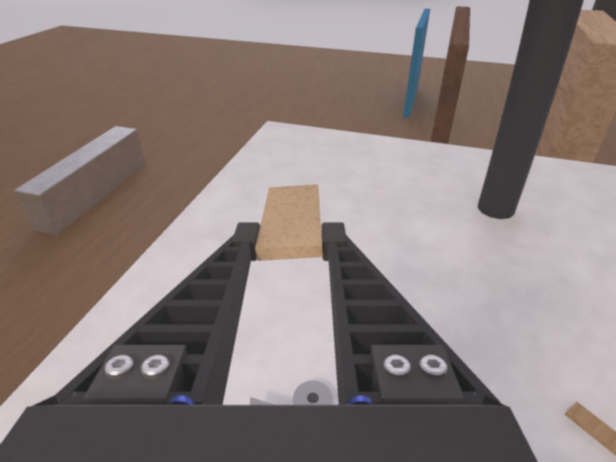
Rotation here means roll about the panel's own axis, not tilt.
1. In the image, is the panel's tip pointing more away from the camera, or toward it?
away

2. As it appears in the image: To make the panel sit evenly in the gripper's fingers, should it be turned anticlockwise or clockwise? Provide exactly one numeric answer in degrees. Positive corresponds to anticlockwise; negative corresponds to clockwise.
-4

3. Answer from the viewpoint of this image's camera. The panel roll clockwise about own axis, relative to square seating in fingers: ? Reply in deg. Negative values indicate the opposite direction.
-4

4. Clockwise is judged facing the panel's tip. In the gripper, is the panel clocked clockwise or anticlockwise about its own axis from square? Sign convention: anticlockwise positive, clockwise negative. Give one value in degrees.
-4
